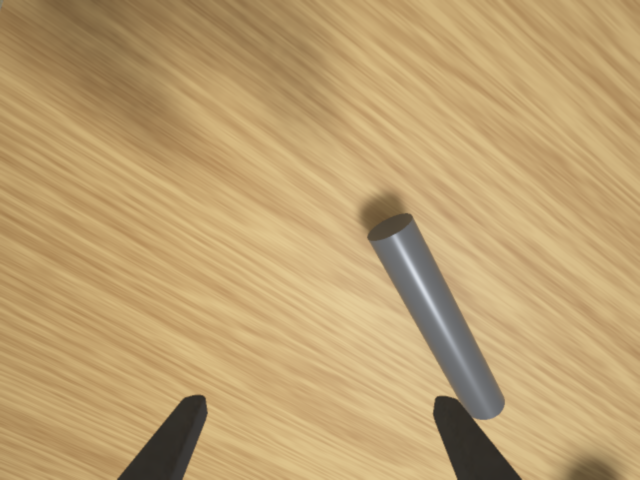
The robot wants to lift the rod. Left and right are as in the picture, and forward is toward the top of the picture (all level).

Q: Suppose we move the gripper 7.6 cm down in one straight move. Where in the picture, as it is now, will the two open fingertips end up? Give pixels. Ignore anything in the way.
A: (257, 280) and (383, 280)

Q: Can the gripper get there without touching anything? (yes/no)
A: yes

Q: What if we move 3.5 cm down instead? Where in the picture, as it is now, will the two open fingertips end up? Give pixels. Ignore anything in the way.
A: (237, 329) and (403, 329)

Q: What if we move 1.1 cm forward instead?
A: (202, 372) and (438, 373)

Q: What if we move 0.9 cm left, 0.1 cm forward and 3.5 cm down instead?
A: (213, 328) and (379, 329)

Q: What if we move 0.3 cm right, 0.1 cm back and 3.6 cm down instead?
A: (247, 329) and (411, 330)

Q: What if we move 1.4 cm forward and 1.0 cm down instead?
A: (212, 338) and (428, 339)

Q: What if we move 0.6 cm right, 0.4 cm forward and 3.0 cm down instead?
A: (250, 328) and (424, 328)
